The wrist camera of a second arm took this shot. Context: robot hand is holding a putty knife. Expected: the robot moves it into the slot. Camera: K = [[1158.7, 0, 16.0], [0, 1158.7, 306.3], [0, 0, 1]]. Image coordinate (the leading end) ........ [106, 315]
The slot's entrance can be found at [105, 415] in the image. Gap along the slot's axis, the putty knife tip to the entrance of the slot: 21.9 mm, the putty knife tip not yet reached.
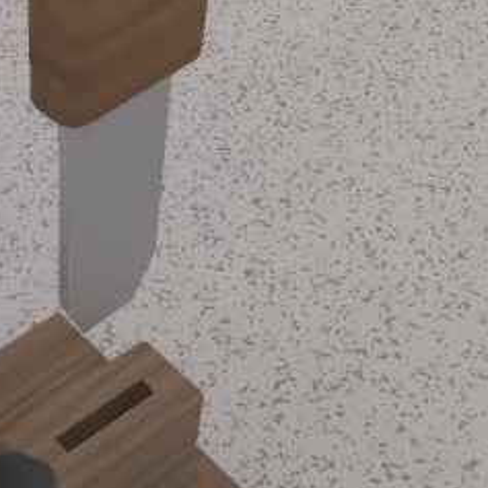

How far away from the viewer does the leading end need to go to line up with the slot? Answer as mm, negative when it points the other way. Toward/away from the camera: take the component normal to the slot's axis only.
-1.6

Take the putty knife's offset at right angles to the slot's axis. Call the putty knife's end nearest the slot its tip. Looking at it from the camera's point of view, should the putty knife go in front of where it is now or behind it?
front

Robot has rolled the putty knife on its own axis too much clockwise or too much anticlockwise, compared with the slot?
anticlockwise

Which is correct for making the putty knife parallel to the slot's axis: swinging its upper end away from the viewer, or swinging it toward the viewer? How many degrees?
0 deg

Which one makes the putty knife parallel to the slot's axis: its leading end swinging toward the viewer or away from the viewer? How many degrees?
0 deg

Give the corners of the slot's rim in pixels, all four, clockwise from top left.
[54, 438], [141, 379], [155, 392], [67, 452]

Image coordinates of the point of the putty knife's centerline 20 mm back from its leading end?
[111, 212]

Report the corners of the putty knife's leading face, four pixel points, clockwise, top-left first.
[80, 329], [127, 296], [131, 300], [84, 333]

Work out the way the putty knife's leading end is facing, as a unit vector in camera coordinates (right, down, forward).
[0.03, 0.63, 0.78]

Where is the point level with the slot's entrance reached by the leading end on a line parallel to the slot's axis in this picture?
[102, 406]

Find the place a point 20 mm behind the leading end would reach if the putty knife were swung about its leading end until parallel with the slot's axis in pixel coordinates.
[111, 212]
